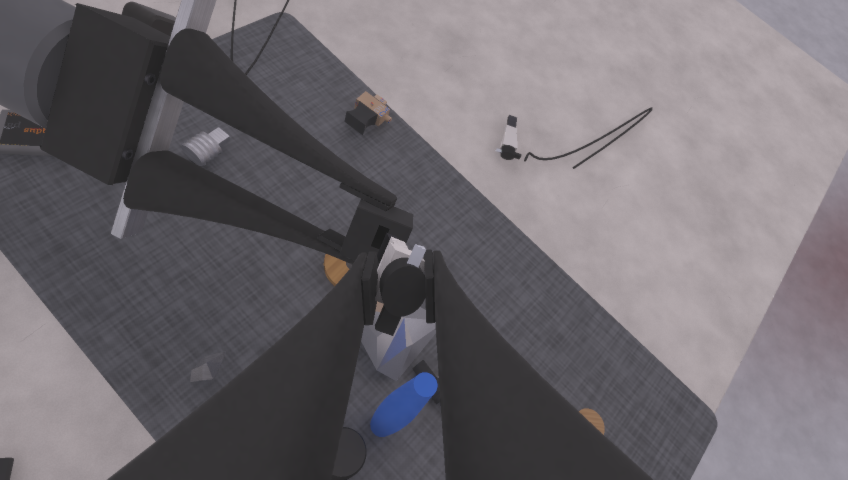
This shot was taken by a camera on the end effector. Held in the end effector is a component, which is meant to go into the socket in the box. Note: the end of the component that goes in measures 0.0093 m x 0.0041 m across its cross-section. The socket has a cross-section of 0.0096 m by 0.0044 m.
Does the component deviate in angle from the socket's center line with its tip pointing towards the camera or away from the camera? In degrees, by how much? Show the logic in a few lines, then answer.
Tip at (386, 245)
50 mm back along its center line: (403, 286)
If it were straight, that would be at (376, 302)
The difference has a component of 19.5 px towards the camera
At about 3.38 px/mm, that's 19.5 / 3.38 = 5.8 mm
Its rear end leans asin(5.8 / 50) = 7° that way, so its tip points away from the camera
Answer: away, 7 deg

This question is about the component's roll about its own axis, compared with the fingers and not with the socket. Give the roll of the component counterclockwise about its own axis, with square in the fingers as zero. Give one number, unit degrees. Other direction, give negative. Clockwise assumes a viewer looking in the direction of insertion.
-25

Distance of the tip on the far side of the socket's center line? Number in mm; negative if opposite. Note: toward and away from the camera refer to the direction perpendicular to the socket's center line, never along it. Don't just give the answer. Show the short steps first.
Tip at (386, 245), socket at (380, 237)
Gap along the axis ≈ 19.4 mm
Pushed straight in, it lands at (389, 230)
Its miss has a component of 8.6 px towards the camera
Scale that way ≈ 2.39 px/mm
Offset = 8.6 / 2.39 = 3.6 mm
Answer: -3.6

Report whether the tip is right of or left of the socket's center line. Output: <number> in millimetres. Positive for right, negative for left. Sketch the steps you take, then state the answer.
Tip at (386, 245), socket at (380, 237)
Gap along the axis ≈ 19.4 mm
Pushed straight in, it lands at (389, 230)
Its miss has a component of 7.8 px right
Scale that way ≈ 2.51 px/mm
Offset = 7.8 / 2.51 = 3.1 mm
Answer: 3.1

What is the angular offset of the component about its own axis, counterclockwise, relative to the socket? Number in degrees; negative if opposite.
-1

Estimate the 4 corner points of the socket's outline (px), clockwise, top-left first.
(379, 224), (389, 229), (380, 250), (370, 246)

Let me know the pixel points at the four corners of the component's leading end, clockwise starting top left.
(386, 232), (396, 236), (387, 258), (377, 254)

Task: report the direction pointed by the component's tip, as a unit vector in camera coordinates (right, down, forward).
[-0.16, -0.21, 0.96]

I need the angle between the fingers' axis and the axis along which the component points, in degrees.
10 deg
